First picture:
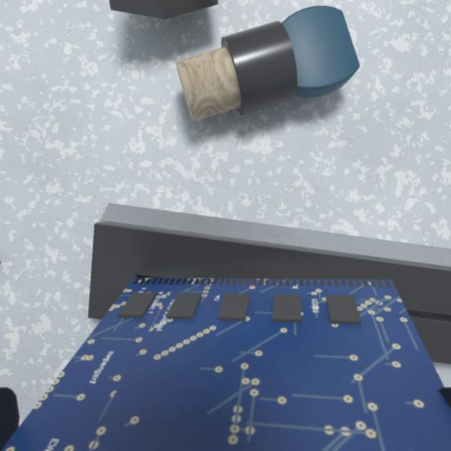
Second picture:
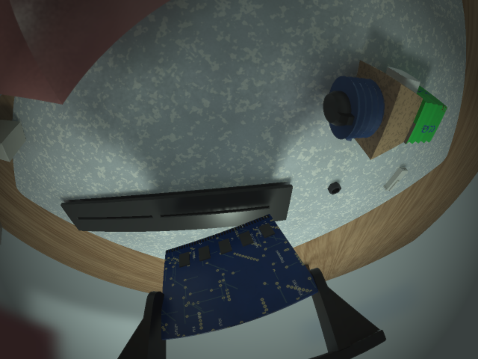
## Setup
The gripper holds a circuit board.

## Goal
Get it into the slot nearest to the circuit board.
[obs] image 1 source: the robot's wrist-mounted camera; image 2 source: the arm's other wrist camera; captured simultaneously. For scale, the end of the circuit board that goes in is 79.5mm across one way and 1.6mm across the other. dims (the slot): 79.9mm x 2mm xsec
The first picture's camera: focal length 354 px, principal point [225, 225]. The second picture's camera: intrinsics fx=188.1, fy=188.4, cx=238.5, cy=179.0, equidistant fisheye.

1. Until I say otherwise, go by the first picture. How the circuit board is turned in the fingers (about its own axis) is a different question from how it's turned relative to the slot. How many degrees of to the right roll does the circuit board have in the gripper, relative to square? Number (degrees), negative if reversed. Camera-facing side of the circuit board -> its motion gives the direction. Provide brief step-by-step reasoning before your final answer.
Across its leading end, its midline runs from [139, 279] to [384, 281]
Square in the fingers, that would run from [137, 270] to [383, 292]
So it's rolled about 5° to the left
Answer: -5
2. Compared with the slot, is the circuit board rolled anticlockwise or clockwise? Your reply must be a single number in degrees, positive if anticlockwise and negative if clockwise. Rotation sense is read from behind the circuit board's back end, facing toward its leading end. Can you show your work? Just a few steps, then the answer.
Across its leading end, its midline runs from [139, 279] to [384, 281]
Matched to the slot, that would run from [137, 258] to [379, 304]
So it's rolled about 12° anticlockwise
Answer: 12
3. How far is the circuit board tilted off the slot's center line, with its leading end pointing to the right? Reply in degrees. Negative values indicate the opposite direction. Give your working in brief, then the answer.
Leading end at [253, 280]
50 mm back along its center line: [228, 425]
If it were straight, that would be at [275, 379]
The difference has a component of 56.1 px to the left
At about 5.66 px/mm, that's 56.1 / 5.66 = 9.9 mm
Its back end leans asin(9.9 / 50) = 11° that way, so its leading end points to the right
Answer: 11
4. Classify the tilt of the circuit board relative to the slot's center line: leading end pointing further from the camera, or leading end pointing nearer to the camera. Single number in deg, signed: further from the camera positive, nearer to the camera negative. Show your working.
Leading end at [253, 280]
50 mm back along its center line: [228, 425]
If it were straight, that would be at [275, 379]
The difference has a component of 45.1 px further from the camera
At about 5.06 px/mm, that's 45.1 / 5.06 = 8.9 mm
Its back end leans asin(8.9 / 50) = 10° that way, so its leading end points nearer to the camera
Answer: -10
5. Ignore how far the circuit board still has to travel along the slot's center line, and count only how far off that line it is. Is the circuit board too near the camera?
Yes
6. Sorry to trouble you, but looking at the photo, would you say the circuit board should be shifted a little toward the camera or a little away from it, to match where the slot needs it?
away
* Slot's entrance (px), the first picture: [249, 293]
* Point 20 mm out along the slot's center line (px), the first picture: [253, 318]
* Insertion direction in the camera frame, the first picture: [0.01, -0.18, 0.98]
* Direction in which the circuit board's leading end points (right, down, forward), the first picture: [0.17, -0.39, 0.91]
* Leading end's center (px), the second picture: [216, 234]
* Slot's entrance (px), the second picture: [213, 212]
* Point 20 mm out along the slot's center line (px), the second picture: [214, 235]
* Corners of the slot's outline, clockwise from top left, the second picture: [161, 215], [267, 206], [267, 208], [162, 217]
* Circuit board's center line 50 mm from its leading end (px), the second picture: [231, 294]
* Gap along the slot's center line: 12.5 mm
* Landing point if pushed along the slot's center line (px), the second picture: [216, 220]
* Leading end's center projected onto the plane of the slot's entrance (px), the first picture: [251, 268]
